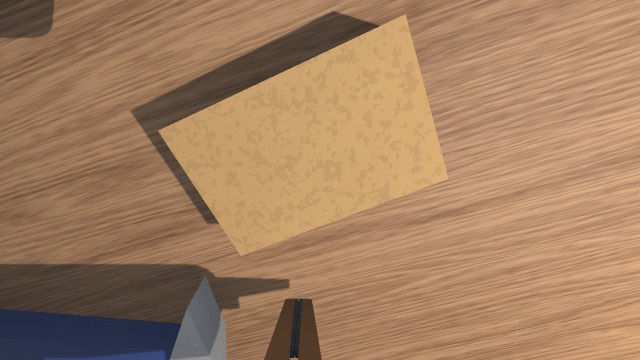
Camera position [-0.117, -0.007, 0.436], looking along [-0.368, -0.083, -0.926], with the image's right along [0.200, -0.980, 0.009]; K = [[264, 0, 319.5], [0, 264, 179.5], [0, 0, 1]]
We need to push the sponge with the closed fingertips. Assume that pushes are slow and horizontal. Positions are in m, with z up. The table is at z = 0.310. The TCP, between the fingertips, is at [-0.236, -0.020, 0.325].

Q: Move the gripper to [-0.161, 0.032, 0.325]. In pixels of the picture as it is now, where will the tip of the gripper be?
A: [212, 159]

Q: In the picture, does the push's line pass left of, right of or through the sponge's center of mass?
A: Left of it

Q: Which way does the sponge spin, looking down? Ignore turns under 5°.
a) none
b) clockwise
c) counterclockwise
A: b

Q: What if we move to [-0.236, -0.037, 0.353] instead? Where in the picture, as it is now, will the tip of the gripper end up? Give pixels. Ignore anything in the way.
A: [330, 355]

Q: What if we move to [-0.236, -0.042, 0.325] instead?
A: [337, 307]

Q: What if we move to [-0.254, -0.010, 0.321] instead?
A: [278, 316]
